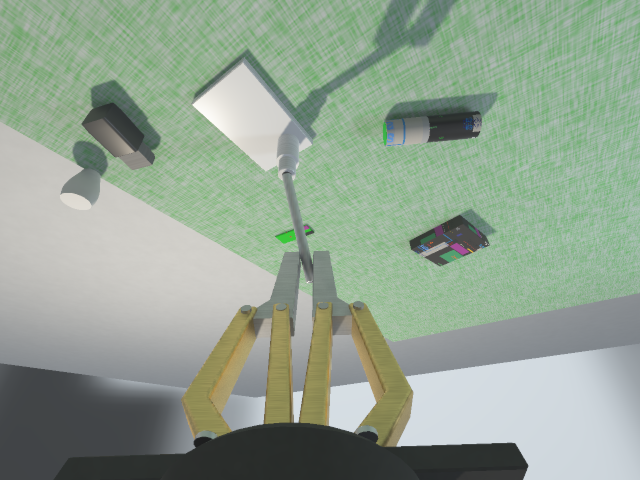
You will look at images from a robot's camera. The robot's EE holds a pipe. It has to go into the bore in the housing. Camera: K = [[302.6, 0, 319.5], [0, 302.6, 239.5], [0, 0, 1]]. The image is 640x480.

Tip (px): [286, 175]
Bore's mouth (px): [286, 175]
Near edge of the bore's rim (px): [287, 171]
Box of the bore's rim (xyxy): [281, 171, 291, 179]
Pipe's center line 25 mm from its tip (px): [294, 207]
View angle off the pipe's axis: 58°
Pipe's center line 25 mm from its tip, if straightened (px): [285, 203]
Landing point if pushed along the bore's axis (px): [286, 174]
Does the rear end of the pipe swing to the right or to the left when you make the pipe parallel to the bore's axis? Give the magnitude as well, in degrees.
14° left
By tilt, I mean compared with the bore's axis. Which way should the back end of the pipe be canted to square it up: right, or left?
It should be canted left.
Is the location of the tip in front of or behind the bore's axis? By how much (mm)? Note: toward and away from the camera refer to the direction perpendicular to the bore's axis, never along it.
0.7 mm in front
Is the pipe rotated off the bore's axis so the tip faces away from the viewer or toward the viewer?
Toward
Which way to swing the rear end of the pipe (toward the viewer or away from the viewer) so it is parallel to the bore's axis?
Toward
